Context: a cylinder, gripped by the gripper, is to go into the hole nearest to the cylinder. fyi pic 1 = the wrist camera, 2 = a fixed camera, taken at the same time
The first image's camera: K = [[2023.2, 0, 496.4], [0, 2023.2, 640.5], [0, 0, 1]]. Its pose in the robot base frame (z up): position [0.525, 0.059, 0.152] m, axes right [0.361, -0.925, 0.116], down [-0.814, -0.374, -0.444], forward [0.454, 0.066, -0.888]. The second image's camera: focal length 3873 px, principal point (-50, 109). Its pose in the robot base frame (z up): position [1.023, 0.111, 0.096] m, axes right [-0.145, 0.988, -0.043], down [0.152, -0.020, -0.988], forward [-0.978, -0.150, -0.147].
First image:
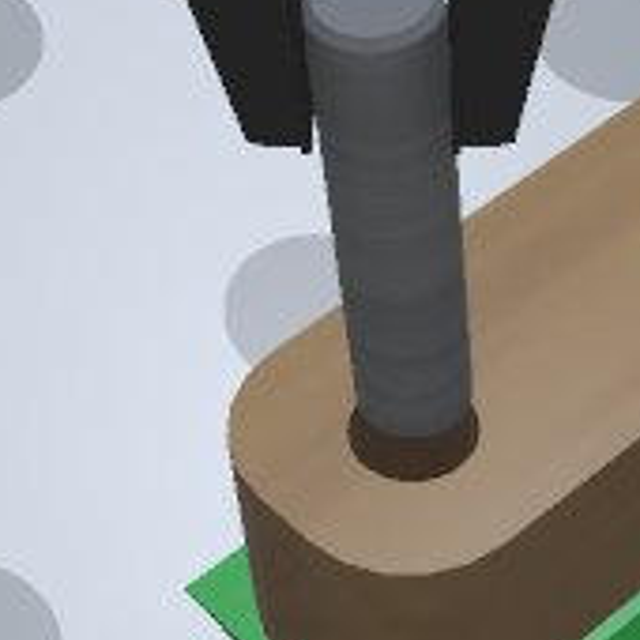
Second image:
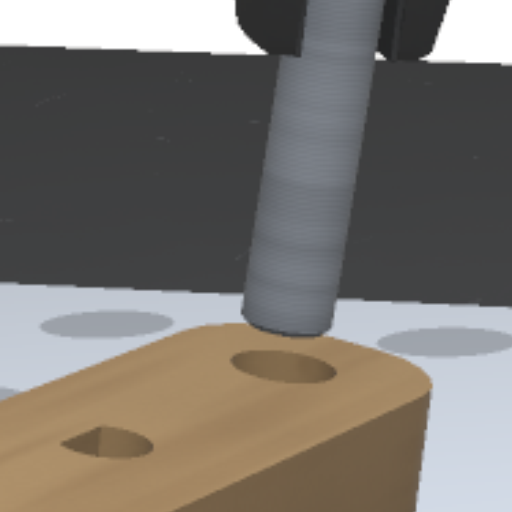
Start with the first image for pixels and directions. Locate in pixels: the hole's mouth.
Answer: (413, 429)
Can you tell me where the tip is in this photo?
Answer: (415, 397)
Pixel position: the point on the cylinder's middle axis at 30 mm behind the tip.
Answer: (386, 123)
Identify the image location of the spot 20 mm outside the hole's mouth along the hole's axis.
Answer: (404, 264)
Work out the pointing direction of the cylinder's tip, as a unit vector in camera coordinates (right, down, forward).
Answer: [0.04, 0.55, 0.83]
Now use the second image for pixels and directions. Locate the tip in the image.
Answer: (285, 326)
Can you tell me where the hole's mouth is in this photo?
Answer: (283, 366)
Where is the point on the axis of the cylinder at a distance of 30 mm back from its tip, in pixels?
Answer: (328, 54)
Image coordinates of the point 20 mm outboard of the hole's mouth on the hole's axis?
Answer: (305, 187)
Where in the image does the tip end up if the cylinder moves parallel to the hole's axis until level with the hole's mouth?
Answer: (280, 365)
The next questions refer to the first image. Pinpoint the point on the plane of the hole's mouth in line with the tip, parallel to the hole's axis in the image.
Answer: (416, 431)
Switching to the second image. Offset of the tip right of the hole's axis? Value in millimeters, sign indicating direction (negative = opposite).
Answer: -0.3
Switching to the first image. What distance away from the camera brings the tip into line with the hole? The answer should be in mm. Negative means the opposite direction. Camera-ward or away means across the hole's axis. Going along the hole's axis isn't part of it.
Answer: 0.3
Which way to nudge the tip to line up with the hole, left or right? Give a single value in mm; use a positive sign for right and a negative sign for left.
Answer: -0.3
